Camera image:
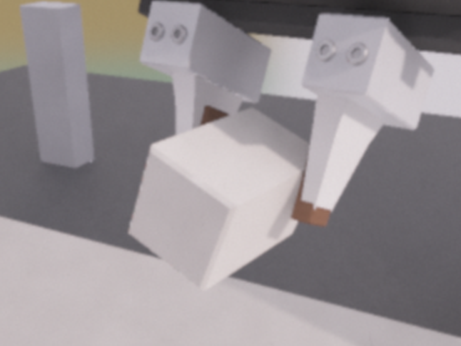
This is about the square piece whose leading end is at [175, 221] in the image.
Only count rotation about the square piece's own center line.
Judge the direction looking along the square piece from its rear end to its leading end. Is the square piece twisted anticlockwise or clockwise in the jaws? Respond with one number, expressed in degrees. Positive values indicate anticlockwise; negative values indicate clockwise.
20
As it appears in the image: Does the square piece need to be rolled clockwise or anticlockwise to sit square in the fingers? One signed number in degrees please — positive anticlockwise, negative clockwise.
20
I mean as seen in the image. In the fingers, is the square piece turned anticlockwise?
No
